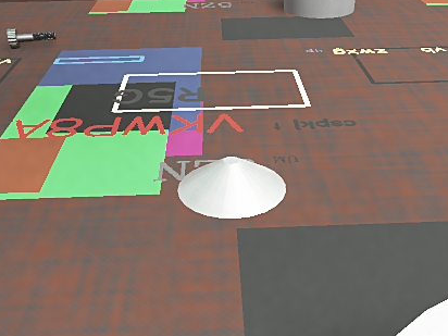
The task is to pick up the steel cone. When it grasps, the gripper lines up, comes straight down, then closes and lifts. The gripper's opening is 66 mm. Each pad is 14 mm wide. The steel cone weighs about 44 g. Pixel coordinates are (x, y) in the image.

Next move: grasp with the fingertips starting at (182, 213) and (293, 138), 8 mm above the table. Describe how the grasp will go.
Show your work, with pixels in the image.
Way in: clear.
The fingers overlap it by 4 mm from their tips.
They meet a corner or a slope.
That's too steep for friction to hold.
Answer: It slips out of the fingers as they lift.
